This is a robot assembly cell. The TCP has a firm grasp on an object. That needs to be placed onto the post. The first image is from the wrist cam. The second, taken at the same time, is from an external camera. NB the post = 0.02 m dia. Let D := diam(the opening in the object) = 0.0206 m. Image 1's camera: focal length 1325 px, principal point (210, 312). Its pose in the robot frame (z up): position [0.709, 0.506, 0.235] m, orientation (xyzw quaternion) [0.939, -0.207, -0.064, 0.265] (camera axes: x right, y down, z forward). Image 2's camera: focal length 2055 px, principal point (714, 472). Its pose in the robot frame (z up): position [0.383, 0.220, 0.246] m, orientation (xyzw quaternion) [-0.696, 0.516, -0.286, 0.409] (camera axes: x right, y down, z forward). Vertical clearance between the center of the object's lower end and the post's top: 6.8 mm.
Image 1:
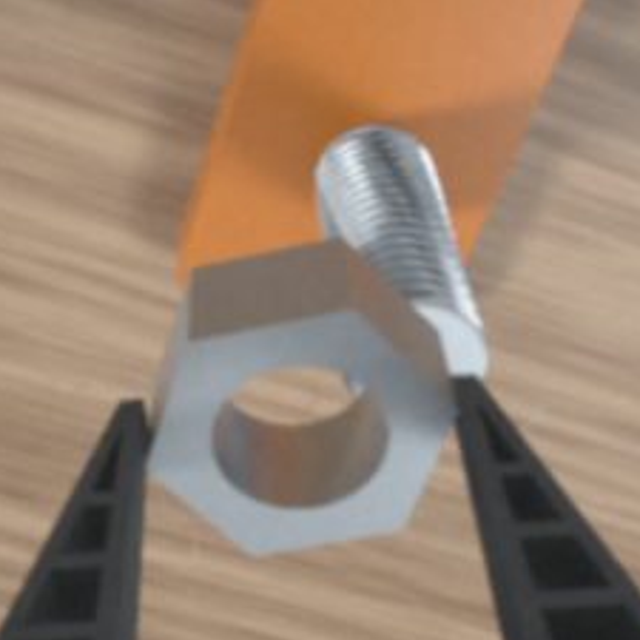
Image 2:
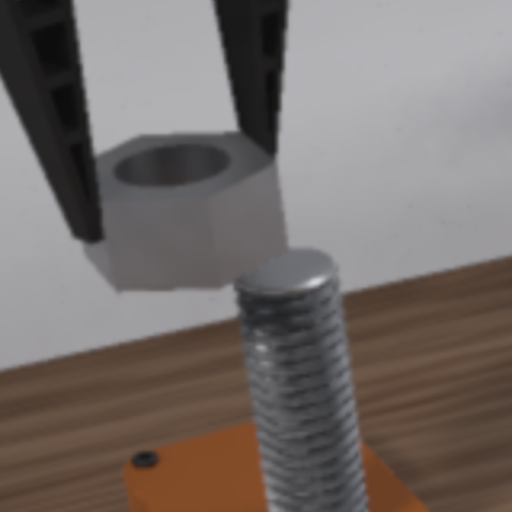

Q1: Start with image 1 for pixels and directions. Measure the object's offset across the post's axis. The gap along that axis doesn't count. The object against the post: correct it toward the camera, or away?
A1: away
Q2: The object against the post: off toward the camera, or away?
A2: toward the camera
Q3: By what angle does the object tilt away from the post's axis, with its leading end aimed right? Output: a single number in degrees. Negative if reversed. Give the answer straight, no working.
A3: 0
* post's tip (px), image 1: (414, 365)
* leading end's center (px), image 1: (293, 358)
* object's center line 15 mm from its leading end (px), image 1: (299, 430)
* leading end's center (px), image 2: (187, 253)
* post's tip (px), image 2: (284, 267)
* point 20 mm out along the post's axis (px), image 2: (270, 166)
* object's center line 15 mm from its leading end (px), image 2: (174, 176)
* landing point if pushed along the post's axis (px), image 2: (192, 287)
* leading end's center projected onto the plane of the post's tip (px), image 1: (291, 329)
